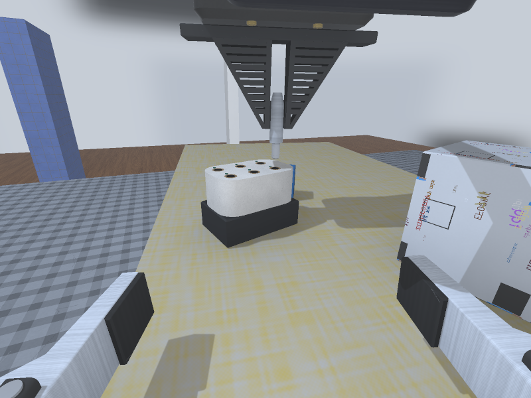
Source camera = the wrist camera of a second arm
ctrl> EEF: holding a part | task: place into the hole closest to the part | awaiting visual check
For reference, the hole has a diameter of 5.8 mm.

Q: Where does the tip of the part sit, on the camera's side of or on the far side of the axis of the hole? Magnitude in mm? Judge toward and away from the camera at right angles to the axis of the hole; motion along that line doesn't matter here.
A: Unclear from this view: probably between 6.0 mm to the camera's side and 6.0 mm to the far side. A closer look or another angle would help.

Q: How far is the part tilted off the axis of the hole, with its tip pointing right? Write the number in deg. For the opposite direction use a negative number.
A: 0
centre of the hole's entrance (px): (274, 168)
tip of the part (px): (275, 158)
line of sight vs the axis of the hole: 75 deg
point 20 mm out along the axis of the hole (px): (275, 139)
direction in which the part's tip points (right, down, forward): [-0.02, 0.93, 0.37]
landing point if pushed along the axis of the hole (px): (275, 168)
